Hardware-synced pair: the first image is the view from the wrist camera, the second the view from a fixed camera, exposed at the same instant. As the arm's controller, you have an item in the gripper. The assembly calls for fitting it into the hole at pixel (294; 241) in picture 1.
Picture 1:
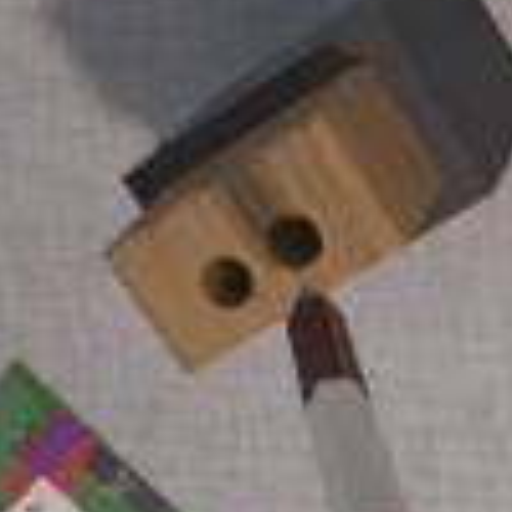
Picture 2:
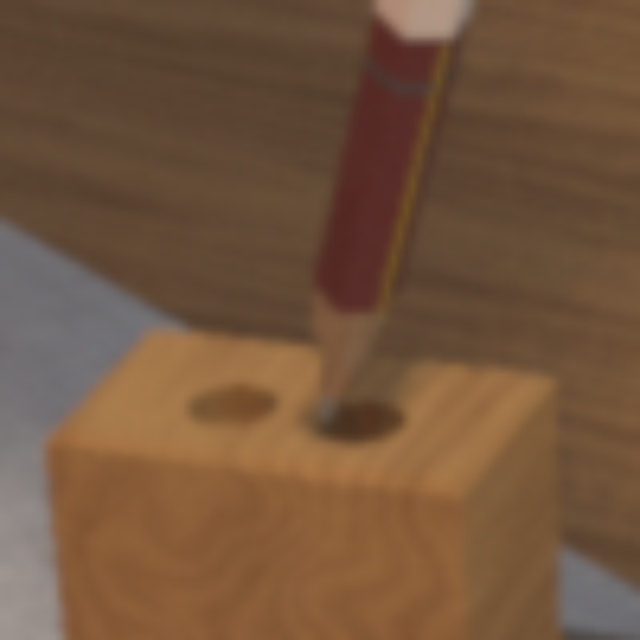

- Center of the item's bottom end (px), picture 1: (304, 281)
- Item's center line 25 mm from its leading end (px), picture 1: (320, 341)
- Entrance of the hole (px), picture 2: (360, 422)
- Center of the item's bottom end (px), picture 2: (324, 421)
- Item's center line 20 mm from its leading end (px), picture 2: (363, 257)
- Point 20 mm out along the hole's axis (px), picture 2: (350, 226)
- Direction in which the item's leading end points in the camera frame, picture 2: [-0.11, 0.56, 0.82]
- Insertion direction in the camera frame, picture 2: [0.11, 0.77, 0.63]
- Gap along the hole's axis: 2.7 mm
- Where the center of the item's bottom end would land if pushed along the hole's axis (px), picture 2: (325, 447)
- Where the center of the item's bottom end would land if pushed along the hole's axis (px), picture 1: (309, 275)
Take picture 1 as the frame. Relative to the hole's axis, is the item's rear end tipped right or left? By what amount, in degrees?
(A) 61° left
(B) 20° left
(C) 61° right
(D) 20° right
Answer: D
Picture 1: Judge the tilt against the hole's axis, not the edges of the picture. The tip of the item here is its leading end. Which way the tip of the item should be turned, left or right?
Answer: It should be turned to the right.
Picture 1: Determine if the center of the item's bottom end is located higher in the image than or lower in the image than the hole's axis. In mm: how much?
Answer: 5.5 mm lower
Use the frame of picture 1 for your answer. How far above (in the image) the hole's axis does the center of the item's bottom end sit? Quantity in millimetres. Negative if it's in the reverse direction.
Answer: -5.5
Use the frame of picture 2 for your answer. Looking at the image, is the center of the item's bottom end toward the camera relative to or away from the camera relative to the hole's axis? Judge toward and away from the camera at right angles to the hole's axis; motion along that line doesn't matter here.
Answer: Toward
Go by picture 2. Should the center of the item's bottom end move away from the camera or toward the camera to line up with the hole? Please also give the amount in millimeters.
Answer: 4.6 mm away
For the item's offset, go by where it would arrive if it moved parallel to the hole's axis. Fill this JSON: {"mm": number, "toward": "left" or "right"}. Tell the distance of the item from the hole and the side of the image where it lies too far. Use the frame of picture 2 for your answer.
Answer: {"mm": 3.4, "toward": "left"}
